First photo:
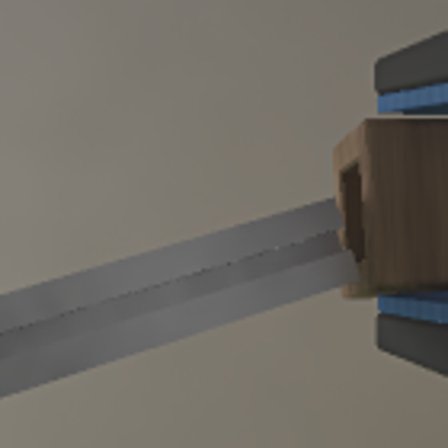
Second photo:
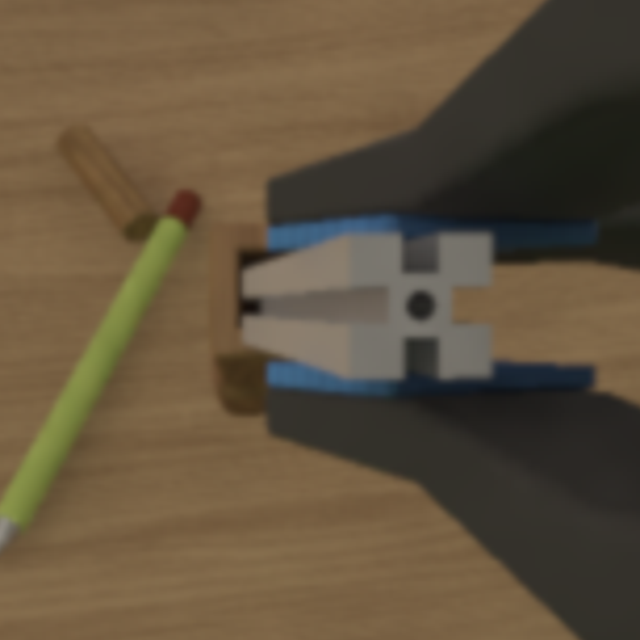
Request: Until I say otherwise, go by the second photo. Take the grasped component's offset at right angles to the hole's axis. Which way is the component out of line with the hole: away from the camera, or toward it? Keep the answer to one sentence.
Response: It is out of line toward the camera.
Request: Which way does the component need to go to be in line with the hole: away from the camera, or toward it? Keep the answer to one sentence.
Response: It needs to go away from the camera.
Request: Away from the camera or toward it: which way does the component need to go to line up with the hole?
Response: away
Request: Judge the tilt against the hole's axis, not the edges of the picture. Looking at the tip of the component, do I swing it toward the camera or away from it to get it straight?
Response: Toward
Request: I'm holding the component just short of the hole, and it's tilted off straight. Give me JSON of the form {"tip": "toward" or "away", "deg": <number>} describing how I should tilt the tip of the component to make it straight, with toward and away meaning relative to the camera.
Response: {"tip": "toward", "deg": 16}
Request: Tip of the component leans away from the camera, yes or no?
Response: Yes
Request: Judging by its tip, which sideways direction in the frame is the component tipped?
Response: Left
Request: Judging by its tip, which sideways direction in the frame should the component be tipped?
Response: Right
